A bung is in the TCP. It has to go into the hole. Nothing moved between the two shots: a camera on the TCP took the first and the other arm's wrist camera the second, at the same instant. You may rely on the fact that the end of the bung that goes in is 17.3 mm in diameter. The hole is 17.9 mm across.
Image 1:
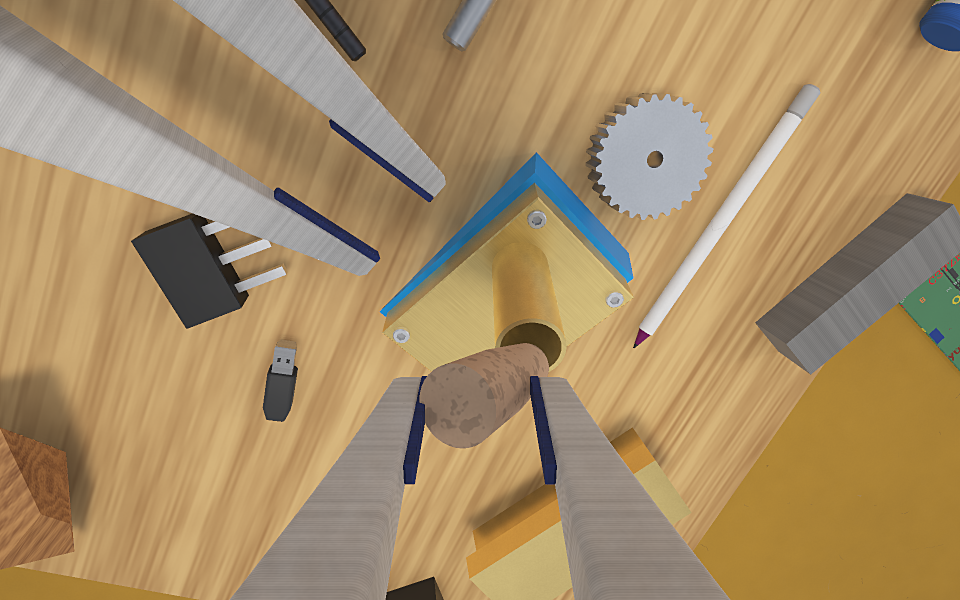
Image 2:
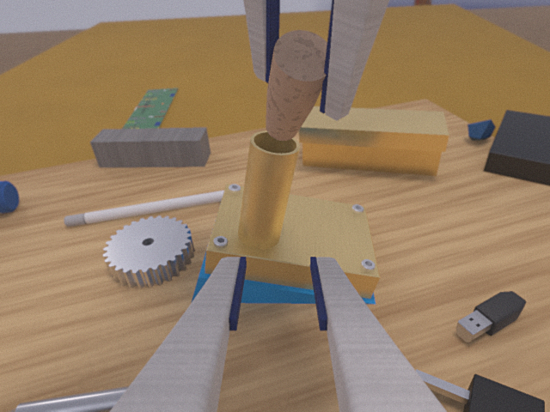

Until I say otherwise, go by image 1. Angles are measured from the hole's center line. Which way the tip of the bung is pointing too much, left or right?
It points too much to the right.
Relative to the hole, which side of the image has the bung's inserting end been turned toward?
Right
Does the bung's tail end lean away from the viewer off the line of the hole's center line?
no
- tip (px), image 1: (526, 366)
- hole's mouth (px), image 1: (530, 348)
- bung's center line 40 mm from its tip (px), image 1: (461, 403)
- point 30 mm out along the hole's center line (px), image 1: (540, 419)
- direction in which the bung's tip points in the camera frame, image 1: [0.42, -0.09, 0.90]
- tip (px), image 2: (282, 126)
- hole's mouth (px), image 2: (275, 142)
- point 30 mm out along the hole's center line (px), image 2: (288, 70)
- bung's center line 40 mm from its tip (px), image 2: (302, 59)
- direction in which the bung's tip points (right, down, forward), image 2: [-0.15, 0.31, 0.94]
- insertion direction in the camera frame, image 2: [-0.16, 0.79, 0.59]
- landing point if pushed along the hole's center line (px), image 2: (278, 144)
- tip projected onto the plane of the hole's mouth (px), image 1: (524, 349)
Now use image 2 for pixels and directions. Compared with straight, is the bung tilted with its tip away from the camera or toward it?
It's tilted with its tip away from the camera.
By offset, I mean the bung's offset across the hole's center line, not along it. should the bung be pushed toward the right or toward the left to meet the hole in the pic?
toward the left
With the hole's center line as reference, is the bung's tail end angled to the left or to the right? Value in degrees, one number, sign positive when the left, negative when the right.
-3
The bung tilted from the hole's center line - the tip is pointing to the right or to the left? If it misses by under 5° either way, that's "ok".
ok
